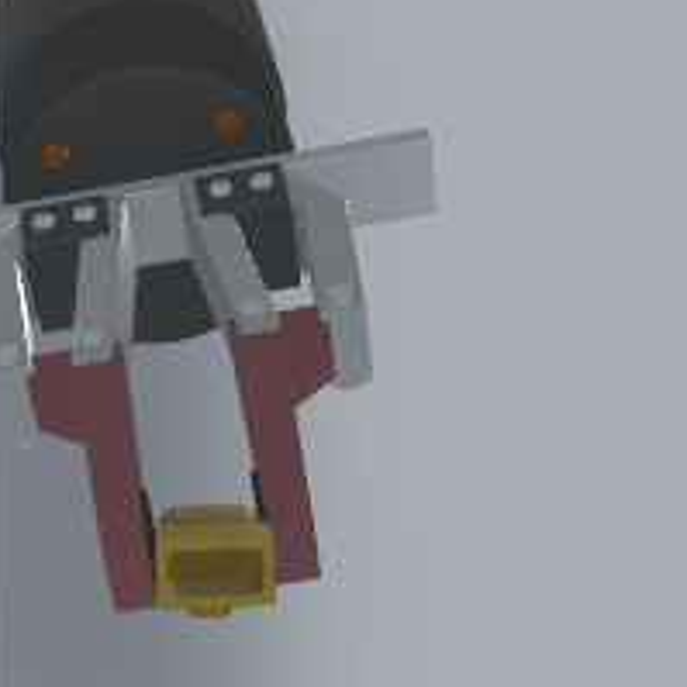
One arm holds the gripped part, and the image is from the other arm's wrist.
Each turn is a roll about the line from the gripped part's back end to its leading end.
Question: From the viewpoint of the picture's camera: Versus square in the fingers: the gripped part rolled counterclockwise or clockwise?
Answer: Clockwise
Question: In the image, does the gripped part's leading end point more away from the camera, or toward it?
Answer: Toward
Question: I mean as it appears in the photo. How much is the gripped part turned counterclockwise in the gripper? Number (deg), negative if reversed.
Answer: -8
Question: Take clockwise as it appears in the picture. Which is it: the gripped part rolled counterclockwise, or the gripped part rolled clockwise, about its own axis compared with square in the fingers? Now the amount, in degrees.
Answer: Clockwise, 8°
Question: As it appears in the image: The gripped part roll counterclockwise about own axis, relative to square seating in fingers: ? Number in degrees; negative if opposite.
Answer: -8
